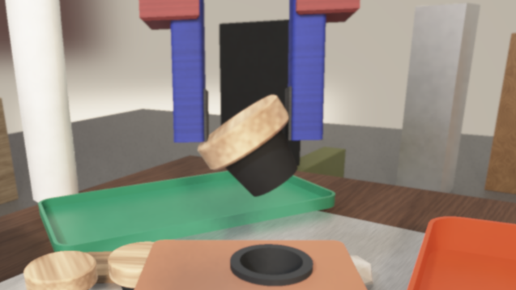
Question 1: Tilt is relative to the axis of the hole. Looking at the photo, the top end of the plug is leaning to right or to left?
left
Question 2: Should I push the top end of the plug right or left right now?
Right
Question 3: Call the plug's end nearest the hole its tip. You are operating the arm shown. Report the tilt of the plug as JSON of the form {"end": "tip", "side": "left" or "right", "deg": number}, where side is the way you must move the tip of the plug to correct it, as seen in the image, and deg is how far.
{"end": "tip", "side": "left", "deg": 33}
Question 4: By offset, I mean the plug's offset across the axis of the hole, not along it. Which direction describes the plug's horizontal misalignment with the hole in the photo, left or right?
Right
